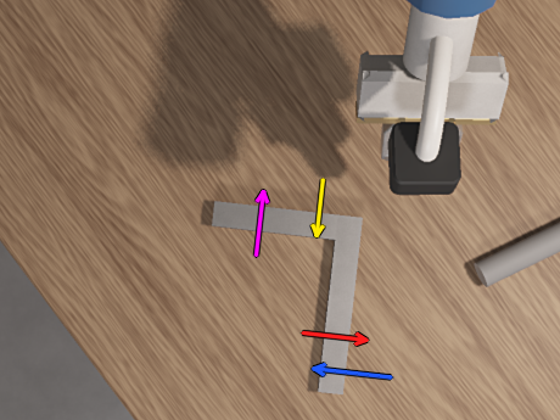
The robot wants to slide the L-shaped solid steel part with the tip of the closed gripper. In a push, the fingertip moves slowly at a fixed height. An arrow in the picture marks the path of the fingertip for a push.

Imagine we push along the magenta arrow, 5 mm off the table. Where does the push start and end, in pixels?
From (256, 255) to (263, 191)

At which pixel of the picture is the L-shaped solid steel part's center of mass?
(313, 270)

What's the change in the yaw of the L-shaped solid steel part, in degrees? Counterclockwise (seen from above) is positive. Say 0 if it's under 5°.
-23
